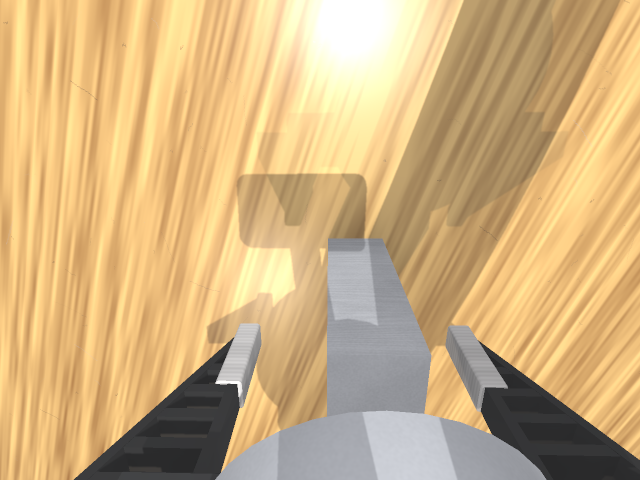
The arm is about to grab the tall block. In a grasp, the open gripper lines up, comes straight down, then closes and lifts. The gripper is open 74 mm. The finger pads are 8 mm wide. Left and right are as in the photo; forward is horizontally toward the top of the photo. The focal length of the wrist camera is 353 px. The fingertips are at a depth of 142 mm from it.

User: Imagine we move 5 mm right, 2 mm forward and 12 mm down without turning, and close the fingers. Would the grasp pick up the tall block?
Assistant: Yes
